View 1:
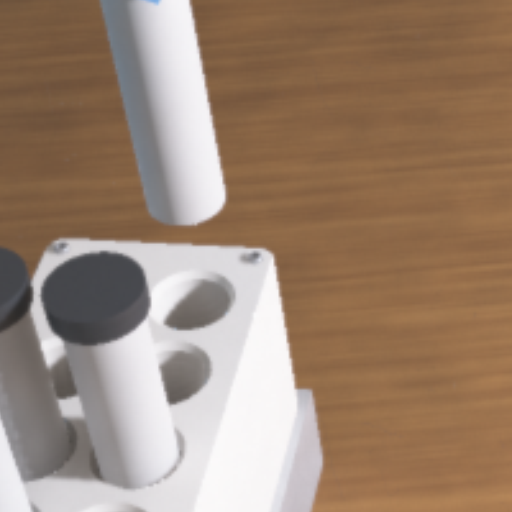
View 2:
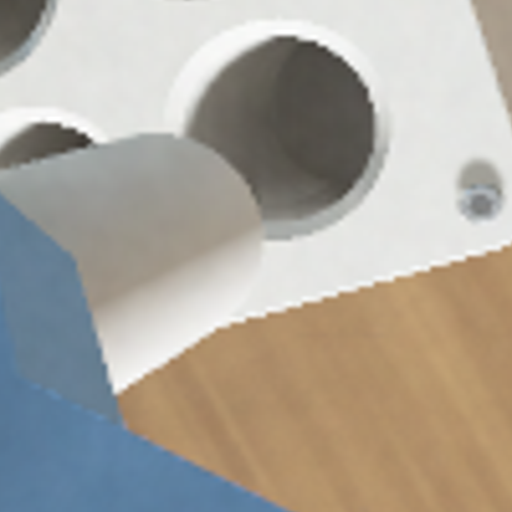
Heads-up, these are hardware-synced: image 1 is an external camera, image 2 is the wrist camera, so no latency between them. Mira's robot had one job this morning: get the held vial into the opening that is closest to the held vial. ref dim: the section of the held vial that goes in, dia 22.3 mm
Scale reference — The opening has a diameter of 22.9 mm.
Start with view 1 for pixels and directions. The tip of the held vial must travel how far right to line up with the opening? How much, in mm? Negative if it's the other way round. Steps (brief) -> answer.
Leading end at (186, 202), opening at (191, 299)
Gap along the axis ≈ 43.2 mm
Pushed straight in, it lands at (209, 311)
Its miss has a component of 15.1 px right
Scale that way ≈ 3.33 px/mm
Offset = 15.1 / 3.33 = 4.5 mm
So: -4.5
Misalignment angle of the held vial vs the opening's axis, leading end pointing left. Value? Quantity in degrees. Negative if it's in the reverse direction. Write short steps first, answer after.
Leading end at (186, 202)
50 mm back along its center line: (157, 59)
If it were straight, that would be at (157, 59)
The difference has a component of 0.0 px right
At about 3.81 px/mm, that's 0.0 / 3.81 = 0.0 mm
Its tail end leans asin(0.0 / 50) = 0° that way
So: 0
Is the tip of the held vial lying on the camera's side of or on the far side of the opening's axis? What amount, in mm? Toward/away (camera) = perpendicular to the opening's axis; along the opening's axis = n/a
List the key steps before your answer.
View 1: leading end at (186, 202), opening at (191, 299)
View 2: leading end at (155, 239), opening at (273, 131)
Let g be the gap along the axis, d the offset away from view 1's camera, and s the offset to the right in view 1
s ≈ 4.5 mm
In view 1 it looks 27.4 mm out along the axis: 0.74 g + 0.67 d = 27.4
In view 2 it looks 14.3 mm out along the axis: 0.22 g - 0.91 d - 0.36 s = 14.3
Solving: g = 43.4 mm, d = -7.0 mm
So: camera's side, 7.0 mm
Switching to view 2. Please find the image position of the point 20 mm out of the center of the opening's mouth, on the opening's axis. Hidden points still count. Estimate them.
(233, 144)
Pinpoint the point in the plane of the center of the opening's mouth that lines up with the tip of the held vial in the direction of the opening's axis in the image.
(251, 196)
